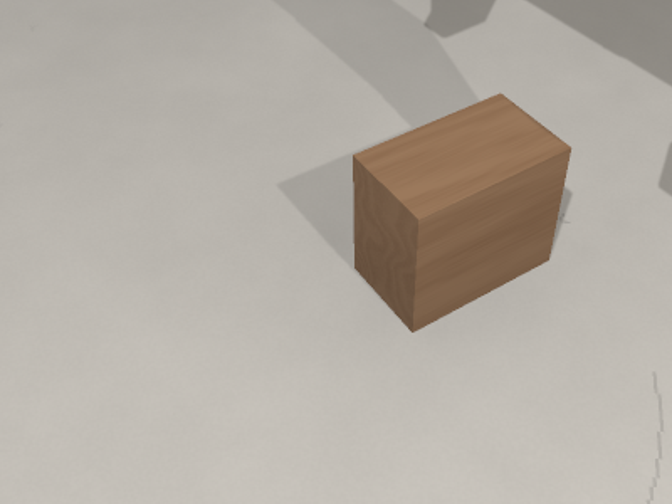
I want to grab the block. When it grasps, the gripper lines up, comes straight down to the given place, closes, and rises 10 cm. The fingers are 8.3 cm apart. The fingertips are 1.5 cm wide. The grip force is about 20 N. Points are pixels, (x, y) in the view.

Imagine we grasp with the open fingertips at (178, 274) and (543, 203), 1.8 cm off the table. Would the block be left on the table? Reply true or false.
true
